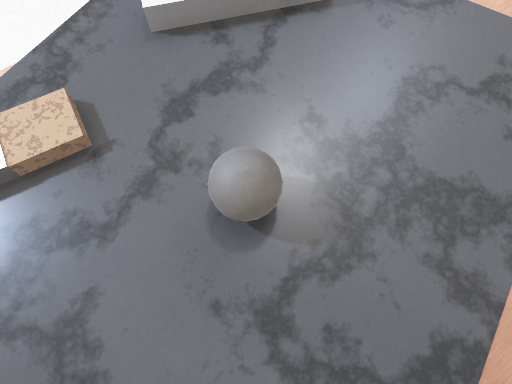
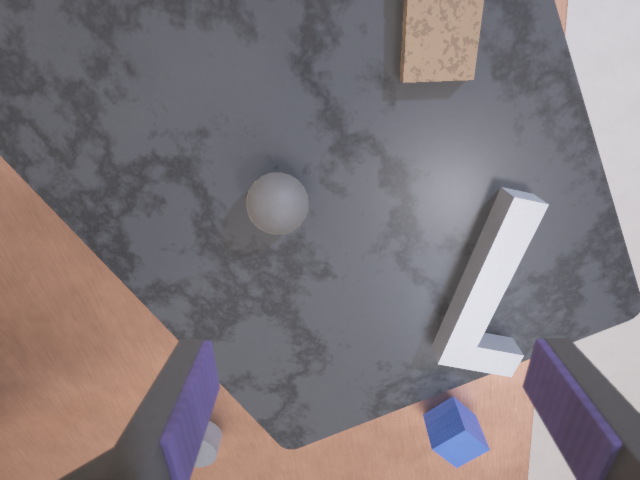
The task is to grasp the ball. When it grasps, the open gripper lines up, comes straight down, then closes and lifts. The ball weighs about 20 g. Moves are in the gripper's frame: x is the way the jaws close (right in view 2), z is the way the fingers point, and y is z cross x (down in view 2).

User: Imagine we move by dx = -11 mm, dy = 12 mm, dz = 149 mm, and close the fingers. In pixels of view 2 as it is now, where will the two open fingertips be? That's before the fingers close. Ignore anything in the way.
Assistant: (264, 205) and (394, 203)

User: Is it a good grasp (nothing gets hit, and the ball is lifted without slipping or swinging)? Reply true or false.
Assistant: false
